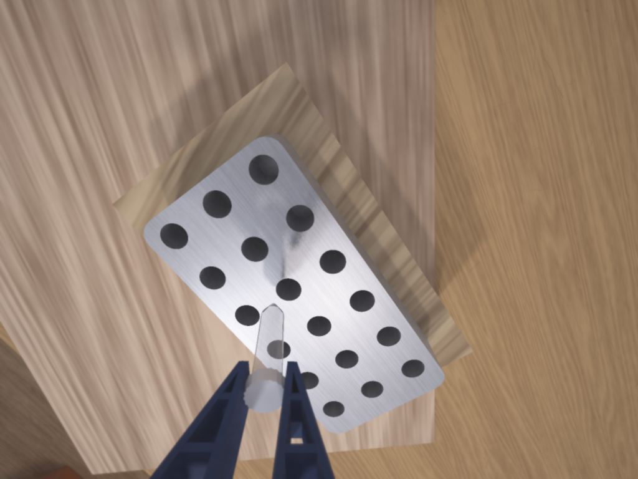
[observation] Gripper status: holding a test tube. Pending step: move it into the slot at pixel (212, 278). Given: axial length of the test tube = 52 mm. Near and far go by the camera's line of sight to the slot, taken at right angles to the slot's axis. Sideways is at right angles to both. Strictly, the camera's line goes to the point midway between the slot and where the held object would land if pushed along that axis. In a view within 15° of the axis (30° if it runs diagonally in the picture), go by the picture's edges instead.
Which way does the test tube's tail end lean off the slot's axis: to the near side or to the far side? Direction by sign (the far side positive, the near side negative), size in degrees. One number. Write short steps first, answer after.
If it were straight, the test tube would be seen about 34° from end-on
It's seen about 30° from end-on
Its tail end leans 34 - 30 = 4° to the near side, so its tip points to the far side
=> -4

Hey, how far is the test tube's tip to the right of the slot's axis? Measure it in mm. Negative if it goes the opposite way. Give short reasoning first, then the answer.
Tip at (273, 305), slot at (212, 278)
Gap along the axis ≈ 9.4 mm
Pushed straight in, it lands at (276, 294)
Its miss has a component of 64.8 px right
Scale that way ≈ 2.13 px/mm
Offset = 64.8 / 2.13 = 30.4 mm
=> 30.4

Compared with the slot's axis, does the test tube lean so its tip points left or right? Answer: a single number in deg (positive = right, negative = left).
-4

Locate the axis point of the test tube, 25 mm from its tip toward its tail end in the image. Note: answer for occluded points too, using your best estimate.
(270, 339)

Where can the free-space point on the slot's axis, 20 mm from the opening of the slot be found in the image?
(197, 301)

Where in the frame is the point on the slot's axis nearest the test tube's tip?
(205, 288)
